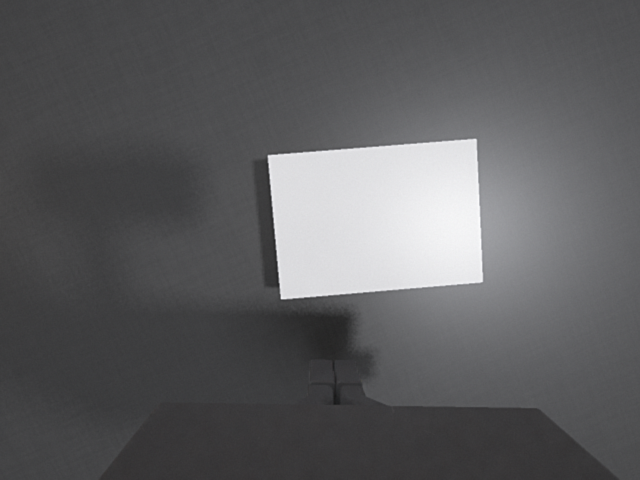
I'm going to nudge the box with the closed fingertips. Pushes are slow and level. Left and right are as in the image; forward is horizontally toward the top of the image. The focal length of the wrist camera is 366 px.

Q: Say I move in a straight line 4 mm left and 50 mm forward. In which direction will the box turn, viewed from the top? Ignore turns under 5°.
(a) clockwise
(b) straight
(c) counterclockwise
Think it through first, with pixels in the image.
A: The push goes from (332, 376) to (322, 254).
In the image, it goes mostly up.
The center of mass is at (373, 219).
The push's line passes left of the center of mass.
Pushing up, left of the center of mass, turns it clockwise.
Answer: a
